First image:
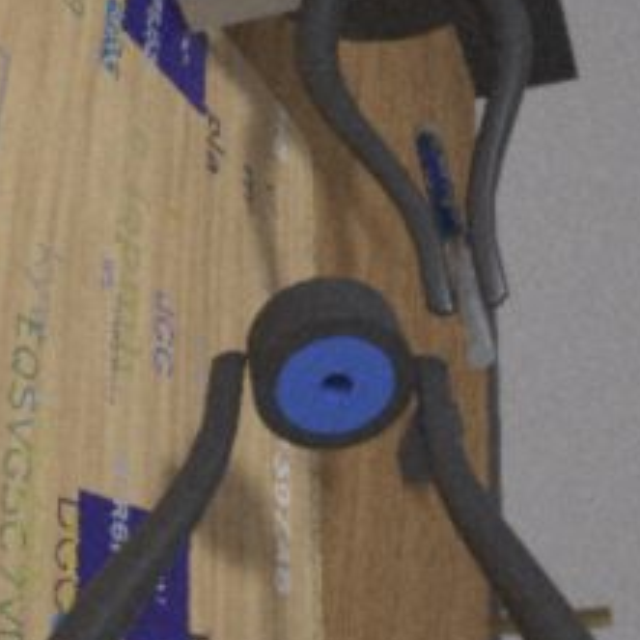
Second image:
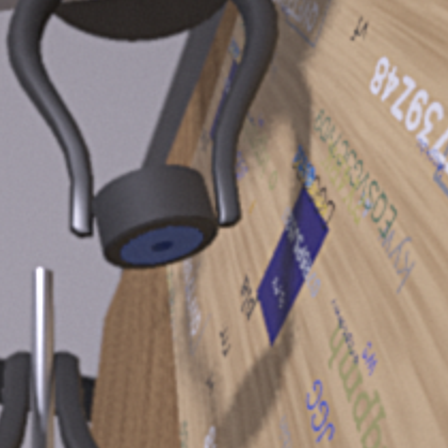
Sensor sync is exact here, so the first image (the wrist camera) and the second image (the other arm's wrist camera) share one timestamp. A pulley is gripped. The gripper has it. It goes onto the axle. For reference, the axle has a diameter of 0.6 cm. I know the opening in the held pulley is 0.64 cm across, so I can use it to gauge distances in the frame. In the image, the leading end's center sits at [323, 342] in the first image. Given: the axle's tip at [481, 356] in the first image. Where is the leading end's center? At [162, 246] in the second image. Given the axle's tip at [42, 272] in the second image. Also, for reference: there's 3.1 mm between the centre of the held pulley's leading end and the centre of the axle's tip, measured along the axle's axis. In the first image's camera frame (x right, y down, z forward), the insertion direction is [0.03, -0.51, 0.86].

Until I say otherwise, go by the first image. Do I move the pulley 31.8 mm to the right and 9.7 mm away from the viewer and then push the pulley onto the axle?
Not yet. Tilt the pulley's back end 10° to the left and 3° toward the viewer, pivoting on its leading end. Then make that move, and push it straight on.
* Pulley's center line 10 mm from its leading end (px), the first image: [331, 370]
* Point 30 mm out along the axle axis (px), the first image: [502, 448]
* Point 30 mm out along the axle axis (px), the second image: [42, 174]
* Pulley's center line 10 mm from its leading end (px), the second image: [153, 212]
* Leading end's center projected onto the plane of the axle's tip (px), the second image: [162, 257]
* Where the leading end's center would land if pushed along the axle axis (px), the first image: [323, 333]
